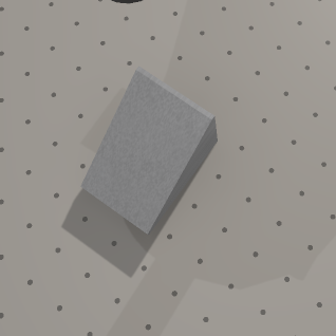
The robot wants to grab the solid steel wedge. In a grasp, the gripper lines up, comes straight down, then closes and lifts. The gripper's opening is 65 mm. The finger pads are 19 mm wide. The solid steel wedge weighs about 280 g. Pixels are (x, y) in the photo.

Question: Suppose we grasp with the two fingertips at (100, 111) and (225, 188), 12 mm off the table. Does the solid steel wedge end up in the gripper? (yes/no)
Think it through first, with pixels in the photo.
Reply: Way in: clear.
The fingers overlap it by 16 mm from their tips.
Width at the pads: 37 mm
Once gripped, the pads press on it head-on.
Weight: about 280 g
Center of mass: (156, 144), 1 mm horizontally from the middle of where it's gripped
The pads can hold that.
Answer: yes
